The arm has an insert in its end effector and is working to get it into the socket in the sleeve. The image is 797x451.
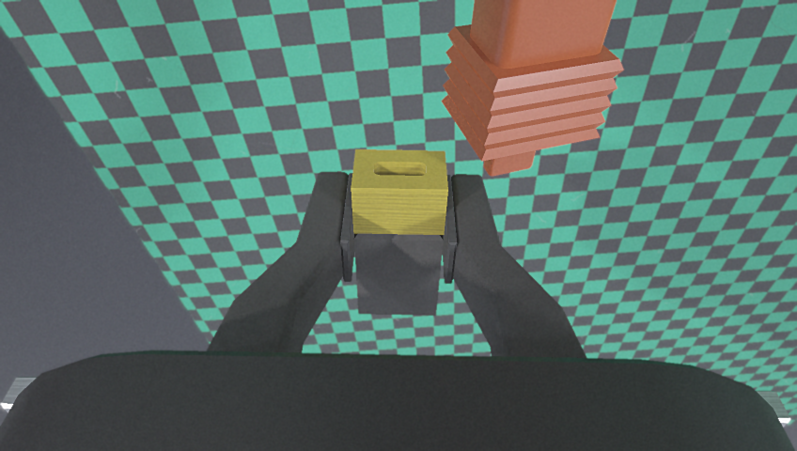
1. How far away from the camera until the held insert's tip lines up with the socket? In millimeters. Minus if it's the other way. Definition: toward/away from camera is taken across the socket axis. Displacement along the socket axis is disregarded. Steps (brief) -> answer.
Leading end at [507, 167], socket at [400, 168]
Gap along the axis ≈ 3.5 mm
Pushed straight in, it lands at [505, 179]
Its miss has a component of 1.0 px toward the camera
Scale that way ≈ 2.58 px/mm
Offset = 1.0 / 2.58 = 0.4 mm
=> 0.4
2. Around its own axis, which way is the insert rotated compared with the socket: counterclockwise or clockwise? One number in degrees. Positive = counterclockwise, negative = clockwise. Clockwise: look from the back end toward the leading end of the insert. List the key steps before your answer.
Across its leading end, its midline runs from [486, 171] to [527, 163]
Matched to the socket, that would run from [484, 166] to [530, 167]
So it's rolled about 19° counterclockwise
=> 19
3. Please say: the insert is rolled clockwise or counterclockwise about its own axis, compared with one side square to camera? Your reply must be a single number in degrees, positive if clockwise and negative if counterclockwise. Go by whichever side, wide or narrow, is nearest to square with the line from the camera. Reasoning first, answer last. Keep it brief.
Across its leading end, its midline runs from [486, 171] to [527, 163]
Square to the camera, that would run from [484, 162] to [530, 171]
So it's rolled about 34° counterclockwise
=> -34
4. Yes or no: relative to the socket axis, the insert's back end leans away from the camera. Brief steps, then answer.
If it were straight, the insert would be seen about 54° from end-on
It's seen about 51° from end-on
Its back end leans 54 - 51 = 3° toward the camera, so its leading end points away from the camera
=> no
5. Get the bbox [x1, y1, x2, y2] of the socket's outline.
[373, 161, 426, 175]
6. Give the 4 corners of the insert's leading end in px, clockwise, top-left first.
[483, 166], [524, 158], [531, 168], [489, 176]
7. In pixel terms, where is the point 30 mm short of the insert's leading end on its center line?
[533, 48]
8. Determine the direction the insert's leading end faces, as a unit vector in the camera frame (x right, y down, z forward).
[-0.03, 0.69, 0.72]
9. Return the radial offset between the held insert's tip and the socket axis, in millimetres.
25.1 mm
